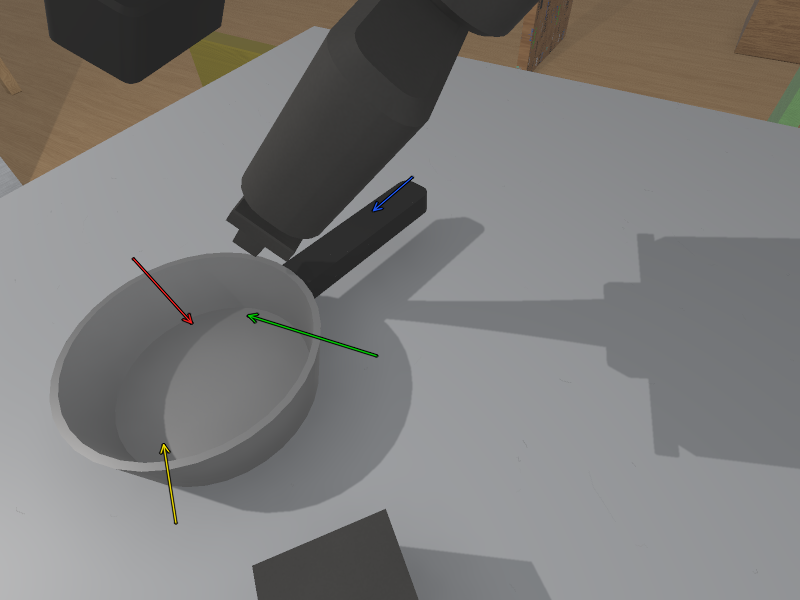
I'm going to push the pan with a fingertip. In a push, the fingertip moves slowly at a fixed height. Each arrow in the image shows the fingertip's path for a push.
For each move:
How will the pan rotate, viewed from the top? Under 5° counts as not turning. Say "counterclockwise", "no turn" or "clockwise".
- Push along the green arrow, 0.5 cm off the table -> counterclockwise
